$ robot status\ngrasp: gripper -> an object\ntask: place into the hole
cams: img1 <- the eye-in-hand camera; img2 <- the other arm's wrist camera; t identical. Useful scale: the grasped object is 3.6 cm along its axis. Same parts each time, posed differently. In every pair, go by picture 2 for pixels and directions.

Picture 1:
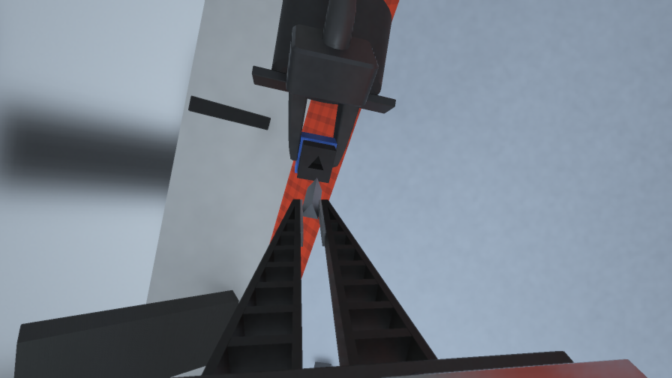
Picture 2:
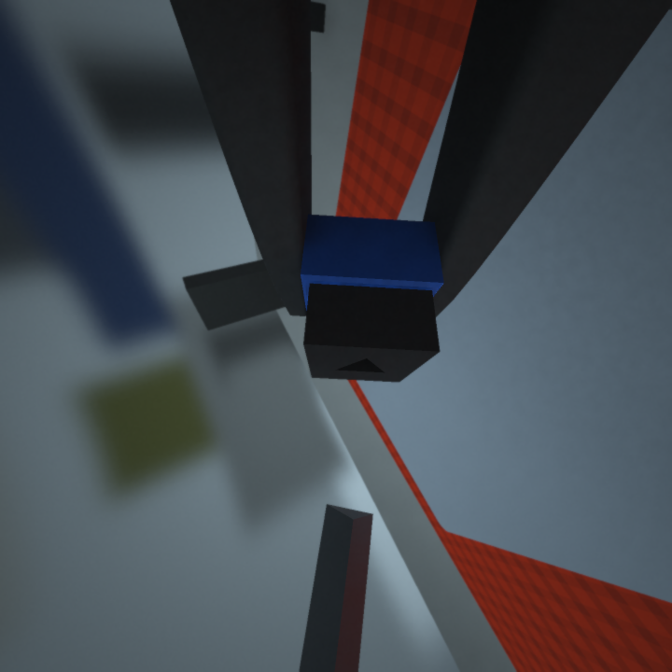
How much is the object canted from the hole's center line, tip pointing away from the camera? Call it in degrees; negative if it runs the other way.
3
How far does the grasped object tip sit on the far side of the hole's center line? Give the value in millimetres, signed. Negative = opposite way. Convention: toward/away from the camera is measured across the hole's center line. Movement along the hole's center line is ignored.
3.4
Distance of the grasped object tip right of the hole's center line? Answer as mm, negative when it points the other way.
-1.8
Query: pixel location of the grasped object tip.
[350, 512]
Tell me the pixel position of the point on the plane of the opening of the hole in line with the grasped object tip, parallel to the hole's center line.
[353, 371]

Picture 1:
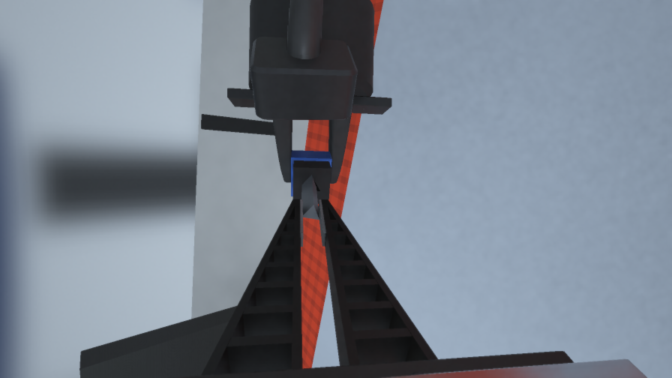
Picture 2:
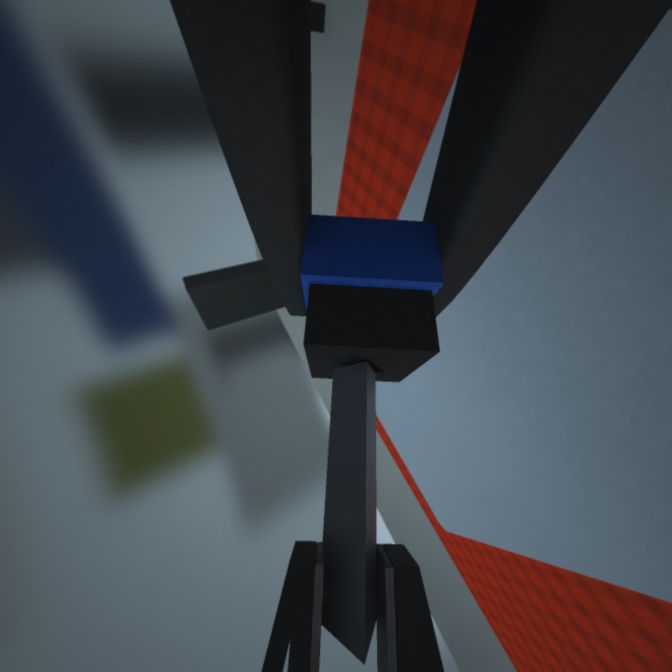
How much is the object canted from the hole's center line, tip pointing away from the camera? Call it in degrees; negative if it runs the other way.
0
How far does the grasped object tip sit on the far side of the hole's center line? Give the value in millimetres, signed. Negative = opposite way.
-3.1
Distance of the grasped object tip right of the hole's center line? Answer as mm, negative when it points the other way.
-0.7
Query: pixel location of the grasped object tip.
[358, 368]
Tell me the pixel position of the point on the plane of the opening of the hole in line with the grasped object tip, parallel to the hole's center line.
[358, 363]

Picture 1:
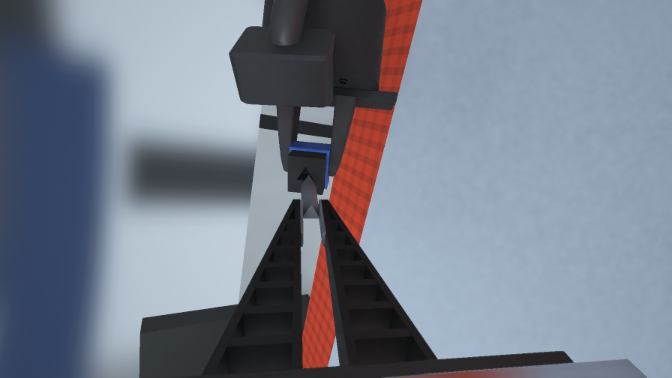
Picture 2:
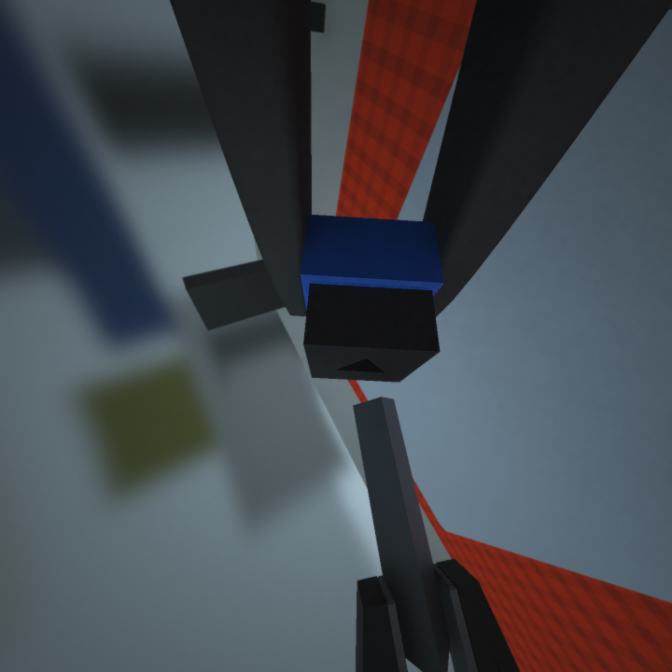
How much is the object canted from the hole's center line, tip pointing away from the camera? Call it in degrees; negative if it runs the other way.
-2
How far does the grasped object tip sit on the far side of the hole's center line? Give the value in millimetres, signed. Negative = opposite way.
1.7
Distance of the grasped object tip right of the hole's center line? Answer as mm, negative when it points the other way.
2.7
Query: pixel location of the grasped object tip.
[375, 400]
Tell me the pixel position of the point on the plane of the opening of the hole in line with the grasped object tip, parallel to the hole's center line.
[375, 369]

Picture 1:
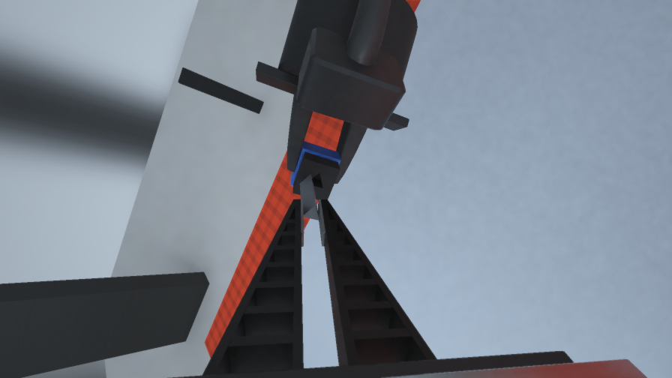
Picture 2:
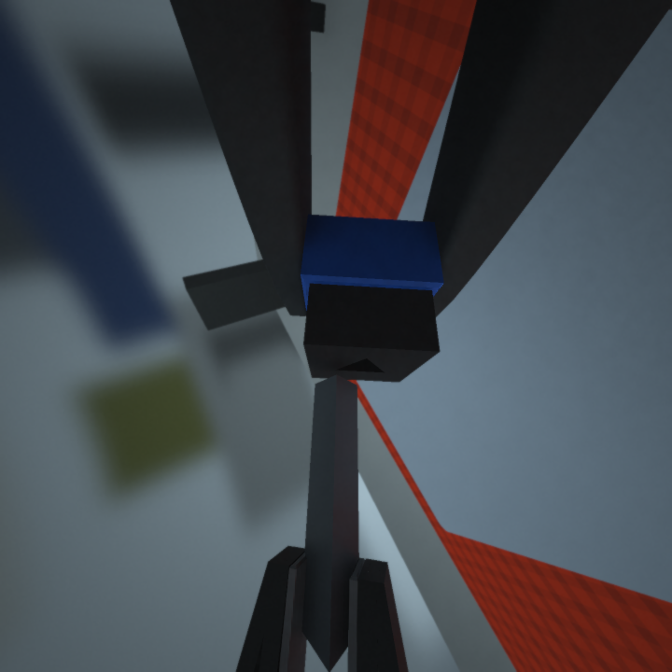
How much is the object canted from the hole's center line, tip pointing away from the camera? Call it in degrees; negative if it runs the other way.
2
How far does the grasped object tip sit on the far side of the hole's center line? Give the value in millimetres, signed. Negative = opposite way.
-0.3
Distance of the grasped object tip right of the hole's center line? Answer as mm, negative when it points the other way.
-5.1
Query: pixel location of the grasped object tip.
[336, 381]
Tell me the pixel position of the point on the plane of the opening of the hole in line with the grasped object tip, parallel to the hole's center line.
[336, 366]
